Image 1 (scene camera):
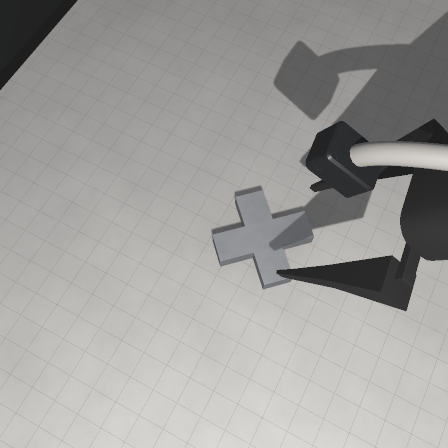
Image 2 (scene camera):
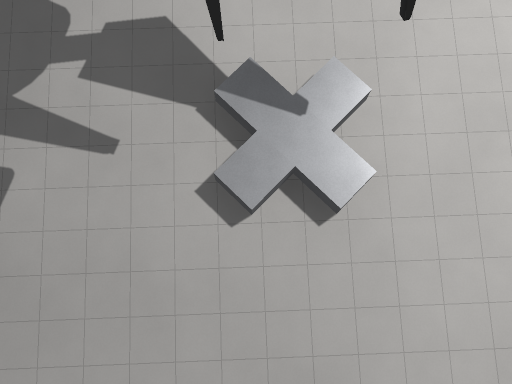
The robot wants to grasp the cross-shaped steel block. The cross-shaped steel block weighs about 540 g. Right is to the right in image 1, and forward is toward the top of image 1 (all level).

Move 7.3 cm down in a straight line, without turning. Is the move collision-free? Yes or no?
No
